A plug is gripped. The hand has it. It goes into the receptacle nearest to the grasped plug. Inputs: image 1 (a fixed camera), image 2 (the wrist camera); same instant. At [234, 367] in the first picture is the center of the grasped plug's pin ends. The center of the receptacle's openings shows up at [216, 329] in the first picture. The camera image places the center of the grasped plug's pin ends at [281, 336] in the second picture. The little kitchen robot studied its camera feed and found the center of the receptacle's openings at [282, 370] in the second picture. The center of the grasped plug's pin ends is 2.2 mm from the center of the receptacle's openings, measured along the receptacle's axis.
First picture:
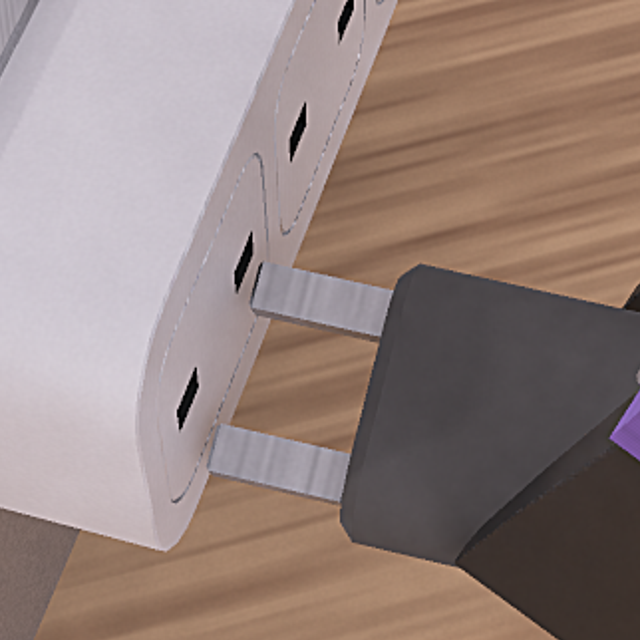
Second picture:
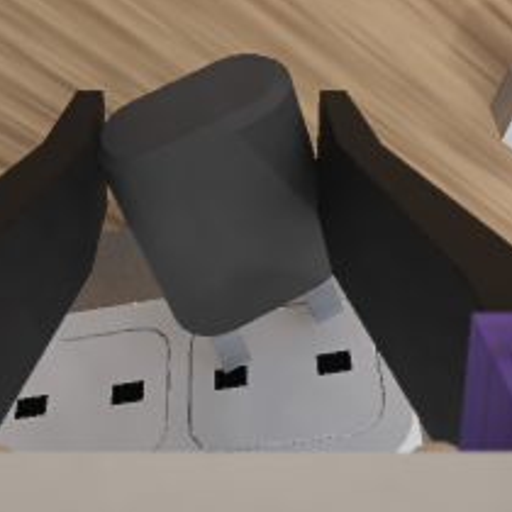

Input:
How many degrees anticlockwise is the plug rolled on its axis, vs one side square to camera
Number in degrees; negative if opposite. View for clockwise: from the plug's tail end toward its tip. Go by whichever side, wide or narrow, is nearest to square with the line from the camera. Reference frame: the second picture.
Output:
6
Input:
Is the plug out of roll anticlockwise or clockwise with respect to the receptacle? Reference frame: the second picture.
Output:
anticlockwise
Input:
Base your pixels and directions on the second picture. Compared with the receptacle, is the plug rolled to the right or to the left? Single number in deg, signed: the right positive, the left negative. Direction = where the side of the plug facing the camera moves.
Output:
21
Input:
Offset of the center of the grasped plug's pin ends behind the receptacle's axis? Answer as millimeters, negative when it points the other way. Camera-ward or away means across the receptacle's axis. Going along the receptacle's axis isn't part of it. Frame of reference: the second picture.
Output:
6.2
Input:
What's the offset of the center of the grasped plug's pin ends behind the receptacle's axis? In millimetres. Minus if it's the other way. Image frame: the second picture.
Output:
6.2
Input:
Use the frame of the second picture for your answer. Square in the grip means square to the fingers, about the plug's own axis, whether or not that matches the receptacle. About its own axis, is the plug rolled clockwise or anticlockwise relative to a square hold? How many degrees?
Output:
21° anticlockwise
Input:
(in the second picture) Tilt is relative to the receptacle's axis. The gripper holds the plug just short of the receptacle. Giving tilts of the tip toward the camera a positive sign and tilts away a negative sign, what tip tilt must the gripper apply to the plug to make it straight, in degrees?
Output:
-3°
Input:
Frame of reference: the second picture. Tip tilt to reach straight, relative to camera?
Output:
3° away from the camera.
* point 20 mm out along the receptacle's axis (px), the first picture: [366, 367]
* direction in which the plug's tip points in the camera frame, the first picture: [-0.97, -0.23, 0.11]
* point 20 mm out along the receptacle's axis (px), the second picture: [261, 312]
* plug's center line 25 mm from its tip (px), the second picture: [250, 259]
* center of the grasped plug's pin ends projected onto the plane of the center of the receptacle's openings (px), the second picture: [283, 342]
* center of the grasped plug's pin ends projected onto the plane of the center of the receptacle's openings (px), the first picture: [217, 363]
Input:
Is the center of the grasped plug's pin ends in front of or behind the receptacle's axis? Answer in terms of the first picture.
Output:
behind
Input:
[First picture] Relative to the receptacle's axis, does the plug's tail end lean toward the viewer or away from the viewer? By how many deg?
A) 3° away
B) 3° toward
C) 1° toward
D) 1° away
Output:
A
